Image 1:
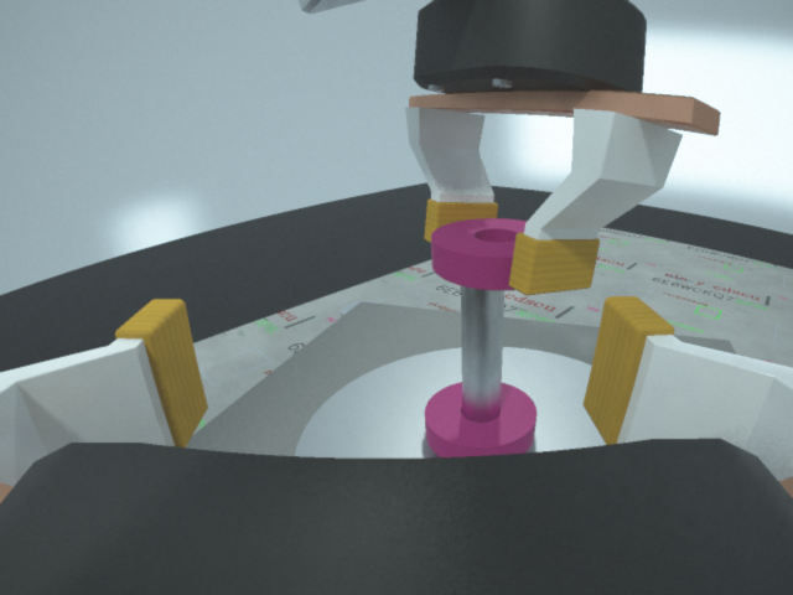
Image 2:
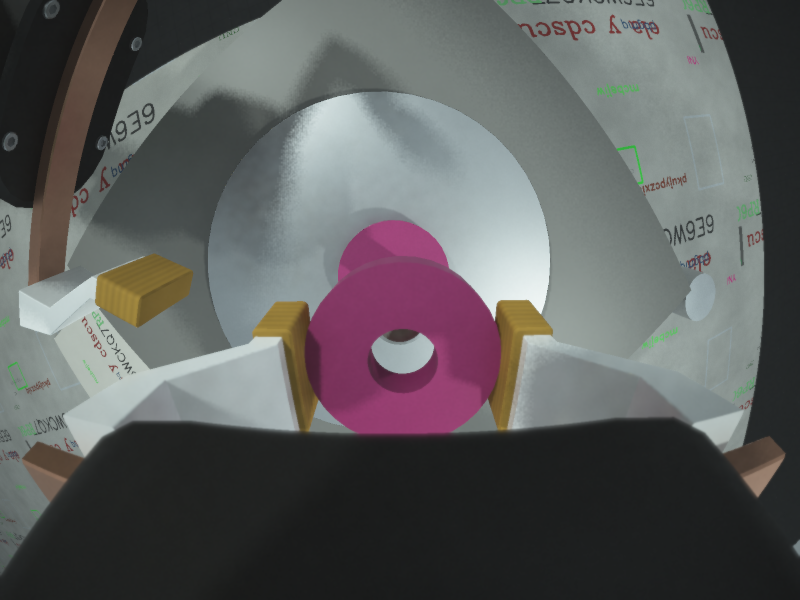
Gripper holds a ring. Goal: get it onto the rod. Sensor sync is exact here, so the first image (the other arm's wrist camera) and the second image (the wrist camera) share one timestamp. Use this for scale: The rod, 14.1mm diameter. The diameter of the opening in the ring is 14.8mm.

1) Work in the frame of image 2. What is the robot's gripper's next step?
Tilt the ring's tail end 2.7 degrees right, pivoting on its leading end. Shift the ring 5.9 mm to the near side. Then push it straight on.
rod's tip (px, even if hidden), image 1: x=482, y=274
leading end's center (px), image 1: x=496, y=265
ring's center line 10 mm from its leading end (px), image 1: x=497, y=235
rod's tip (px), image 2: x=400, y=318
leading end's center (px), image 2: x=402, y=345
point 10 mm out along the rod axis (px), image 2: x=402, y=332
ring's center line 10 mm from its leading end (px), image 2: x=402, y=362
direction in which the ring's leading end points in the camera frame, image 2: [-0.01, -0.24, 0.97]
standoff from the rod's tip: 2.1 mm
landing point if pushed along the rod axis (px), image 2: x=402, y=341
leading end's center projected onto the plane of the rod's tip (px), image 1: x=496, y=271
